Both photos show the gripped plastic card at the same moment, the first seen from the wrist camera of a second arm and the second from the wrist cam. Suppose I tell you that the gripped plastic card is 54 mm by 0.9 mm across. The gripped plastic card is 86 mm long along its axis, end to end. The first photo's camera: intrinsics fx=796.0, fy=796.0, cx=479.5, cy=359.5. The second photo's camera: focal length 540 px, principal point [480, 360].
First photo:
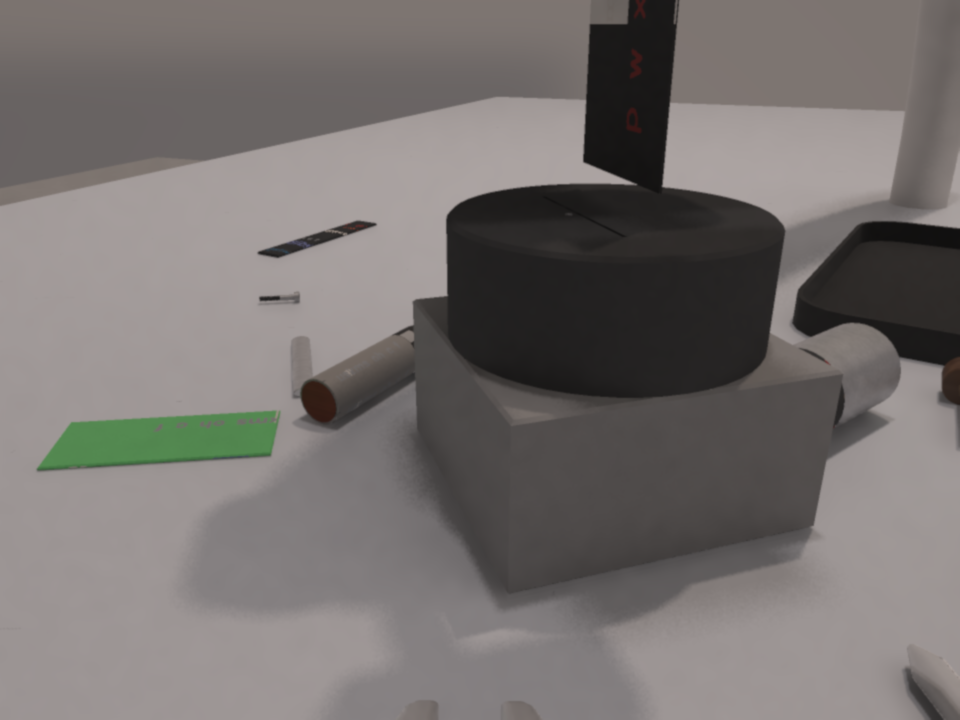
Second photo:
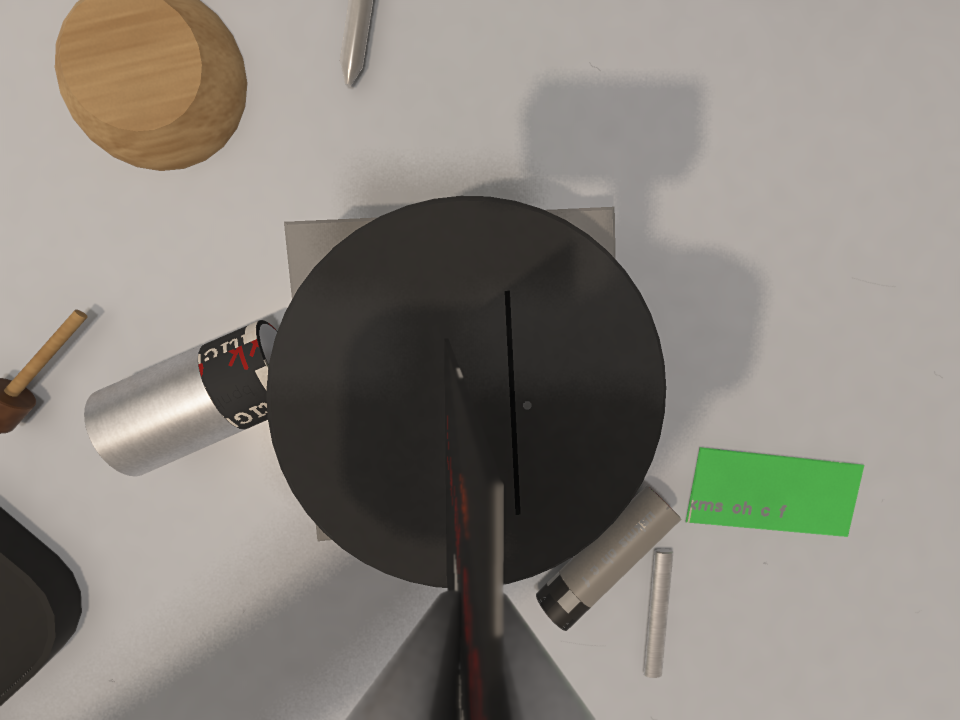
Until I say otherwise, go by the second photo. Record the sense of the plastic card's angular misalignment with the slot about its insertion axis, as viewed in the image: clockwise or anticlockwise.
clockwise

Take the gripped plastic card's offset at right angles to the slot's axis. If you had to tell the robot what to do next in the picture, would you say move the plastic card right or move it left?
I'd say move it right.

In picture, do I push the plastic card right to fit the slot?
Yes

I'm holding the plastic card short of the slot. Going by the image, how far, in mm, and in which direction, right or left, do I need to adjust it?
18.2 mm, right

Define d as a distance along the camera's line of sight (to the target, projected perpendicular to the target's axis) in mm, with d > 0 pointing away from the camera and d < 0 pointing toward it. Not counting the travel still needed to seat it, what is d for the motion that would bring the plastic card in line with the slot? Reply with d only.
-4.2

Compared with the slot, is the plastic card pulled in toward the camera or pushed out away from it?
Pushed out

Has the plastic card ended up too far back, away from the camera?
Yes
